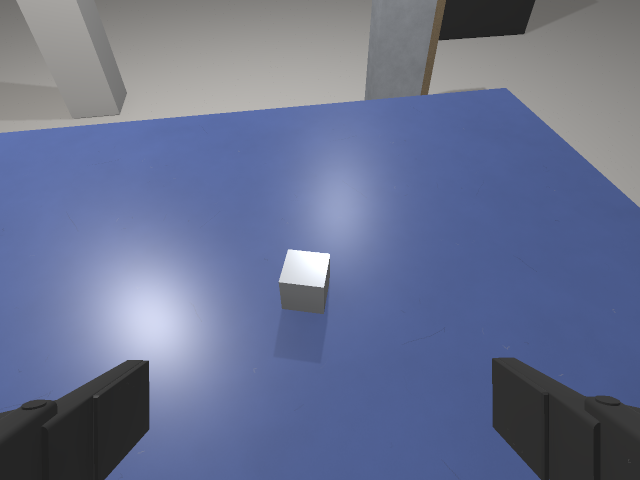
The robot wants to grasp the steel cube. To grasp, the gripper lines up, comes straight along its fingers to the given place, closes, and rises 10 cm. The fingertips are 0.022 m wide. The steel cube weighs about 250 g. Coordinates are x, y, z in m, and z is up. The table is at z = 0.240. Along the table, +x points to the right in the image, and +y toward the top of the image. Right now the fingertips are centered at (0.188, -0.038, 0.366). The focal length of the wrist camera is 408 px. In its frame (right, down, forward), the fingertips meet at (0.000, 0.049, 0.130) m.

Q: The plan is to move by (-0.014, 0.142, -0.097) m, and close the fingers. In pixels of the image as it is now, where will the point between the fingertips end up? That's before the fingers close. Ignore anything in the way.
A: (301, 261)

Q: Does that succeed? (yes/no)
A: yes
